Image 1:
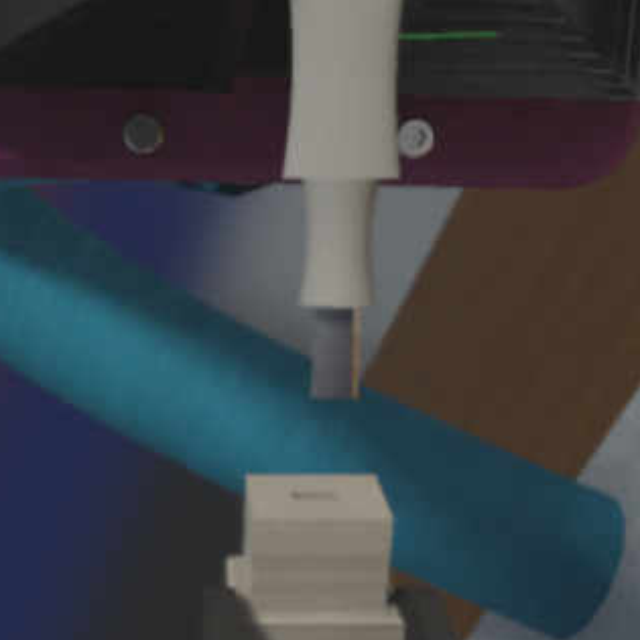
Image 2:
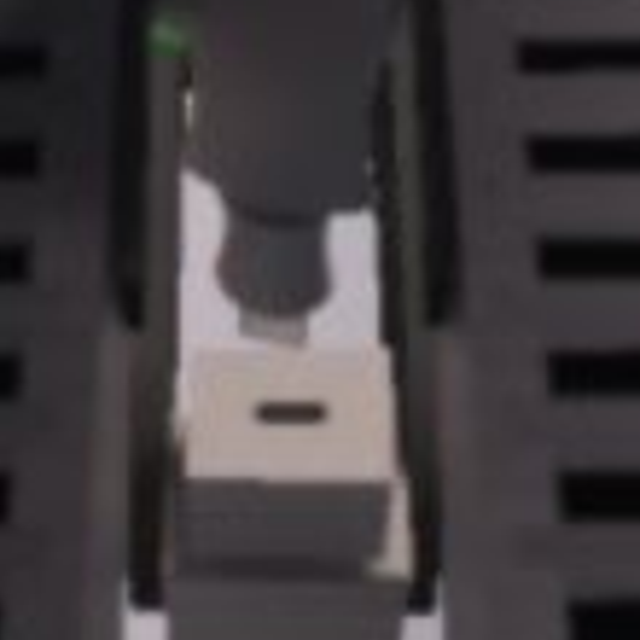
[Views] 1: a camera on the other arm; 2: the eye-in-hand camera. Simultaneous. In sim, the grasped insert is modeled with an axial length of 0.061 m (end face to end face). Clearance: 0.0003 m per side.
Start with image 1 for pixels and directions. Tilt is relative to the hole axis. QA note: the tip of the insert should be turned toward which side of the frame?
Left
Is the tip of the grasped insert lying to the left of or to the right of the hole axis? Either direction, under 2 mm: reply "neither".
neither
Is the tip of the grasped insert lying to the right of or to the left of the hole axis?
Right
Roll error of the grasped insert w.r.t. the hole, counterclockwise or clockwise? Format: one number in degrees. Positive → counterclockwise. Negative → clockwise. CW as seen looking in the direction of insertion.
-15
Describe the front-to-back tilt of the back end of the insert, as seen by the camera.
Leaning away from the camera
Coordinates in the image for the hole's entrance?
(316, 495)
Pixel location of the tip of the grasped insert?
(334, 397)
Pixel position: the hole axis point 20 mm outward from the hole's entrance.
(328, 280)
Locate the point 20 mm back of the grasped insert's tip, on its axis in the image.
(341, 165)
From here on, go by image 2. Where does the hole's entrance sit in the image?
(290, 412)
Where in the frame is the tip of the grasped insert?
(272, 336)
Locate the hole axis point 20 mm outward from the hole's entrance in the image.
(297, 208)
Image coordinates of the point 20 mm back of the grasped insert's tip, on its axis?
(278, 169)
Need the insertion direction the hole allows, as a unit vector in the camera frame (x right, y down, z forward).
[0.07, 0.63, 0.77]
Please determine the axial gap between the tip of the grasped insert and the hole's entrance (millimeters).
9
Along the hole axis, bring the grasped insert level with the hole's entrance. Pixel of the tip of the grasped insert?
(270, 423)
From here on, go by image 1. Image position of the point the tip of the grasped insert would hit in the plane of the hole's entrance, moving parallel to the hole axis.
(328, 491)
